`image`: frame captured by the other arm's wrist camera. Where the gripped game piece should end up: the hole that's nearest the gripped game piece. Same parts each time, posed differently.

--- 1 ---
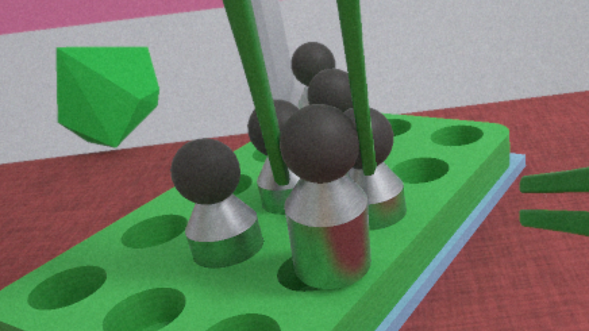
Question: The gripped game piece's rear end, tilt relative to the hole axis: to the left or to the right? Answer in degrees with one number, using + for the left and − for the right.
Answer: -4

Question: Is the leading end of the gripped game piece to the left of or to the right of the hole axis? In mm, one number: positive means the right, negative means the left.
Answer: 5.9

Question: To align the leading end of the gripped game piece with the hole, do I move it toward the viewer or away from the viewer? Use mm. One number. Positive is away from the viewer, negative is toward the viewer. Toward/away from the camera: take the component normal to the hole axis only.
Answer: 4.3

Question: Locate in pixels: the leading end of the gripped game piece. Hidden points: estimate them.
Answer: [332, 263]

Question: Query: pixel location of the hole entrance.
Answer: [314, 268]

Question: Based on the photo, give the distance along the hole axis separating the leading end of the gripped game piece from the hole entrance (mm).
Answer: 3.0

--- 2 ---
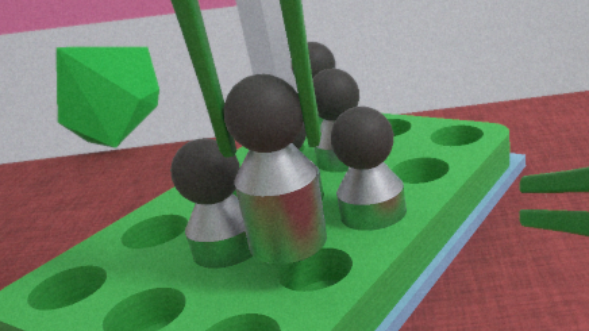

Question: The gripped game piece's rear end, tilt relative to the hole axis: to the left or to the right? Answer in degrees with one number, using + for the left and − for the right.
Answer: -2

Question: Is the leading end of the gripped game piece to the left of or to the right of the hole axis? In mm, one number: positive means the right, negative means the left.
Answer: -6.3

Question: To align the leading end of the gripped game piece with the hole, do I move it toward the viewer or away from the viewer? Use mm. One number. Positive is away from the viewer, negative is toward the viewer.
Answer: -1.9

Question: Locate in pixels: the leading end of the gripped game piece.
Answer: [288, 242]

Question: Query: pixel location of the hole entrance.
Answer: [314, 268]

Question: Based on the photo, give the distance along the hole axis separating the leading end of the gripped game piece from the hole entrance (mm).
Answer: 10.8

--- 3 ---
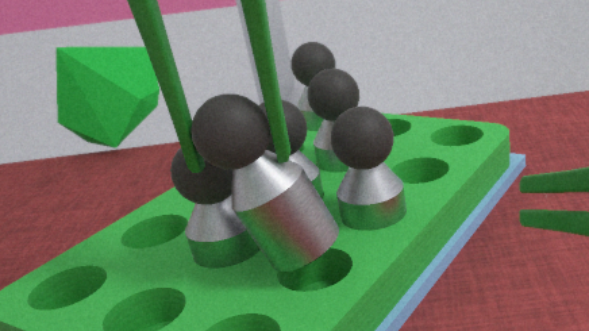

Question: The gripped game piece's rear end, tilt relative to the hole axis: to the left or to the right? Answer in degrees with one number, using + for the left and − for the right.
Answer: 18

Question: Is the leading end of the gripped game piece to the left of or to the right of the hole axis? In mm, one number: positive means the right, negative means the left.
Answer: -1.3

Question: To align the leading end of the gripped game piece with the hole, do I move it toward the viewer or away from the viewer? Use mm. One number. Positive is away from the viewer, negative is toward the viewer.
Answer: -1.7

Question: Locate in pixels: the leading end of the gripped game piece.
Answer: [306, 247]

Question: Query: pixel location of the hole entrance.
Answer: [314, 268]

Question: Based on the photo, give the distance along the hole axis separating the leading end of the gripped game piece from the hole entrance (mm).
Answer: 7.6

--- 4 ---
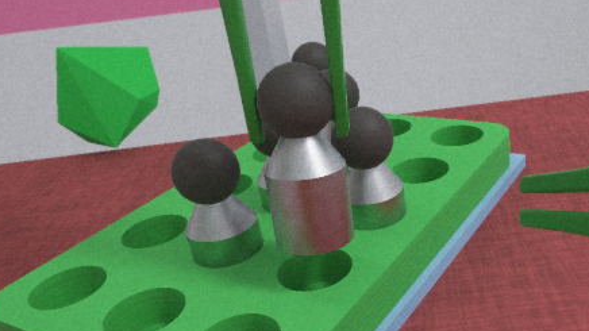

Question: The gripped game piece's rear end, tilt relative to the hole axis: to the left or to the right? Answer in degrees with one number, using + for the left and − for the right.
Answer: -3

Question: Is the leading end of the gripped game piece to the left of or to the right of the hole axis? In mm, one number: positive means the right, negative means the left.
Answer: 2.2

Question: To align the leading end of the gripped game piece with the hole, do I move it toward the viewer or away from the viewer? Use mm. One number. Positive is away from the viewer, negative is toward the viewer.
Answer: 2.3

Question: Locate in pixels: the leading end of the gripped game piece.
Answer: [315, 239]

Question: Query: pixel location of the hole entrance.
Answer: [314, 268]

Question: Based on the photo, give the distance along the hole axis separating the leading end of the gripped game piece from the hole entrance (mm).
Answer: 12.1

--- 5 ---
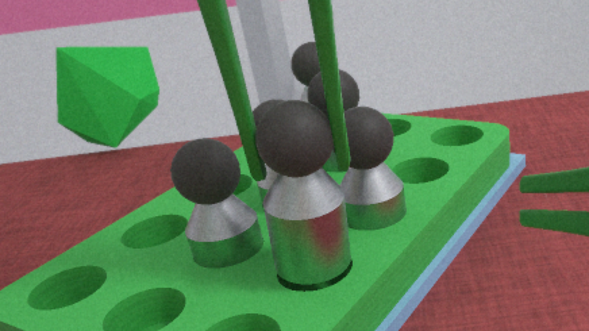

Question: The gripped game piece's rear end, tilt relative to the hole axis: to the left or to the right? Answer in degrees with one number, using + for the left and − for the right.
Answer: -3

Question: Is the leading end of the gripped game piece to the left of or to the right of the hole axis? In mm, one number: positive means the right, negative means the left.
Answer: 0.0

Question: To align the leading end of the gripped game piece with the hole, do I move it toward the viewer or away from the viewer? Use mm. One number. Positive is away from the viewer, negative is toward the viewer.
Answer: 0.0

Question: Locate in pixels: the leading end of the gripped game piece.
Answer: [313, 261]

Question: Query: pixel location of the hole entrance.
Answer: [314, 268]

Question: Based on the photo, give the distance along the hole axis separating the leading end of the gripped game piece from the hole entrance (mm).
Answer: 2.8

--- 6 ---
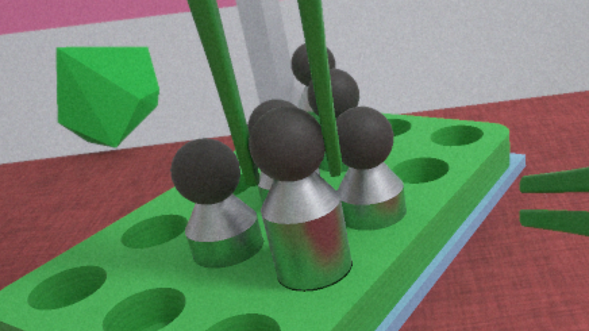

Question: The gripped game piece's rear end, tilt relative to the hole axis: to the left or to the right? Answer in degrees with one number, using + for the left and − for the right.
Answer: 0

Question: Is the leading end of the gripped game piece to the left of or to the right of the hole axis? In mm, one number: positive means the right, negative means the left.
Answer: 0.0

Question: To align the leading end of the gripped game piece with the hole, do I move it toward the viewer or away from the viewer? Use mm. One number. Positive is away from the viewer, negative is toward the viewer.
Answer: 0.0

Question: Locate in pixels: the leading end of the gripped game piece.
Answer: [314, 268]

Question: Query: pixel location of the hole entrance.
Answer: [314, 268]

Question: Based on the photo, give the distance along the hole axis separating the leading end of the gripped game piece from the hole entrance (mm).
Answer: 0.1
